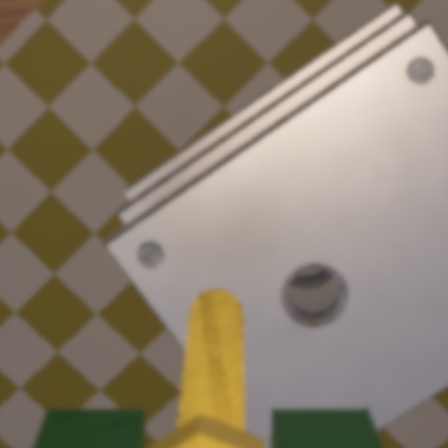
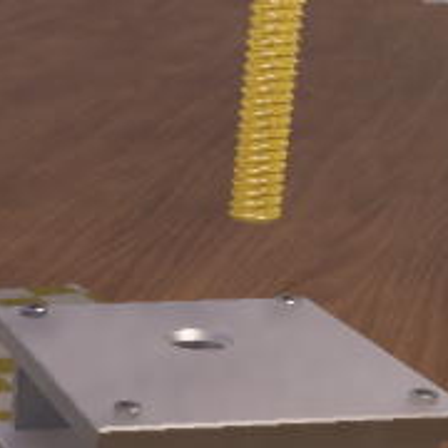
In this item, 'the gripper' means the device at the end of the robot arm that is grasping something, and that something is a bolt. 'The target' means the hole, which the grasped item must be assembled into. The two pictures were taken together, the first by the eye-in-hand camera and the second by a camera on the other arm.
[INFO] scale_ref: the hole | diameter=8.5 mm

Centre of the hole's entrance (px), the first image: (314,295)
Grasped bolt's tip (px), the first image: (216,312)
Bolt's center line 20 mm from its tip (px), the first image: (213,365)
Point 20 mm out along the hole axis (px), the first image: (324,341)
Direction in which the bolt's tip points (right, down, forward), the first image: [0.02, -0.21, 0.98]
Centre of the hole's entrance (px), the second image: (198,339)
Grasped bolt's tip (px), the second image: (254,217)
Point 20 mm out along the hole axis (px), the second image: (211,204)
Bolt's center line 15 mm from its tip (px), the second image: (265,115)
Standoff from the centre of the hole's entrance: 15.6 mm
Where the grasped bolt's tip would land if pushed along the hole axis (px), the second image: (243,318)
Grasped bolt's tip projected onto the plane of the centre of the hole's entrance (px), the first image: (218,279)
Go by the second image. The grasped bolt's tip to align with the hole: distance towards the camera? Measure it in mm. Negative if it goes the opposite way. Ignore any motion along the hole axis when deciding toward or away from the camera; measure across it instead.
14.3
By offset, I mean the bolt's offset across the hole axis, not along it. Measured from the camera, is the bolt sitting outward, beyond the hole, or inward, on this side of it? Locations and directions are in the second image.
Outward
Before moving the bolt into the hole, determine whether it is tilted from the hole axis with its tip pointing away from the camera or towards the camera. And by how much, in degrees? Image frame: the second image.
0°
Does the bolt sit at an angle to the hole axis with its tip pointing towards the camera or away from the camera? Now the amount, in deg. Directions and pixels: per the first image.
0°
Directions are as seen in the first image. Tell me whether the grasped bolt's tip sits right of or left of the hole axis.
Left
